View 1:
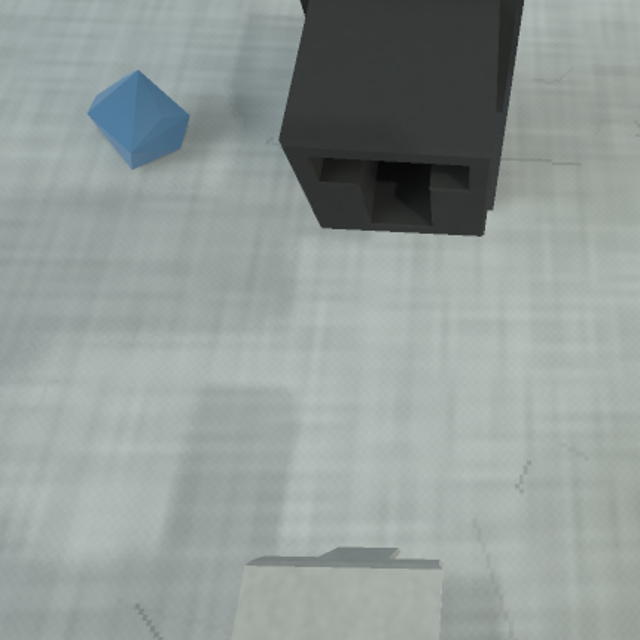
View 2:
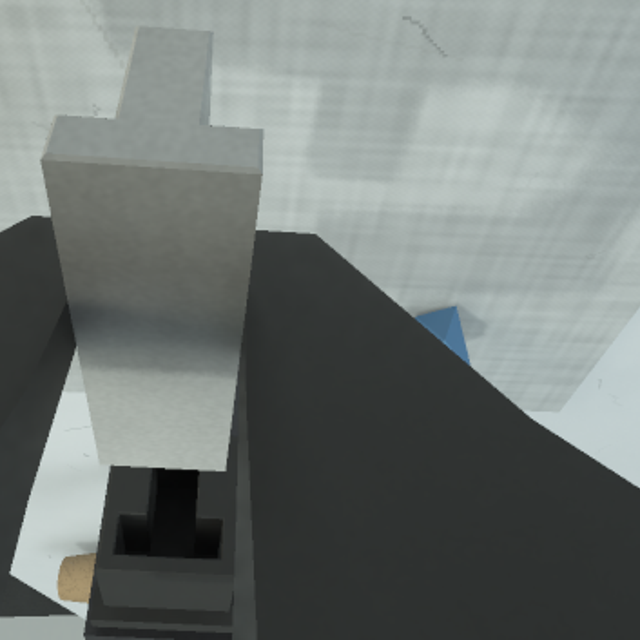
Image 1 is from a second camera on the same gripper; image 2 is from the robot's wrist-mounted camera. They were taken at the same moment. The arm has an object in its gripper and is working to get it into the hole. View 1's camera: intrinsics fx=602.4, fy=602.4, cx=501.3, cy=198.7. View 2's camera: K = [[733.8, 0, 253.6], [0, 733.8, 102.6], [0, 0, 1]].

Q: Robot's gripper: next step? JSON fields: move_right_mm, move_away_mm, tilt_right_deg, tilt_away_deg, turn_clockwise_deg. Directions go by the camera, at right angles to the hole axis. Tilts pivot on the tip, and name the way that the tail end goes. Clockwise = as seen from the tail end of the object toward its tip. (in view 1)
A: {"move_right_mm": -0.2, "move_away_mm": 0.4, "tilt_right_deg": 0, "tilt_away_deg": 0, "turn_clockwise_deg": 0}
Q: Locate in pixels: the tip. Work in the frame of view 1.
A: (358, 553)
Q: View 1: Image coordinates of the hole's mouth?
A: (396, 197)
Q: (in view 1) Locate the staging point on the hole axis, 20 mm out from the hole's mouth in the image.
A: (374, 384)
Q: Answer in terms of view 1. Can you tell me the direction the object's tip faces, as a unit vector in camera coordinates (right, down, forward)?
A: [0.02, -0.90, 0.44]
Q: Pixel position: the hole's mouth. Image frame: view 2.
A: (173, 498)
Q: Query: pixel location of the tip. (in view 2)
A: (169, 406)
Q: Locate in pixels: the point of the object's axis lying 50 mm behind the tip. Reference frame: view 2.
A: (164, 122)
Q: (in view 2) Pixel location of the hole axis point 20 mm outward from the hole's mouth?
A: (172, 448)
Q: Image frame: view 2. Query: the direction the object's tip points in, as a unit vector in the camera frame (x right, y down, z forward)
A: [-0.07, 0.72, 0.69]
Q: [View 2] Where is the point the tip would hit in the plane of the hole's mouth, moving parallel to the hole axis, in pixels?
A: (170, 501)
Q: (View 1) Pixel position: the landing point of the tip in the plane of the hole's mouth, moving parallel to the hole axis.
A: (398, 196)
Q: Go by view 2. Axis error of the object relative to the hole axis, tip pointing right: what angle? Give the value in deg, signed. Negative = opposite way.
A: 0
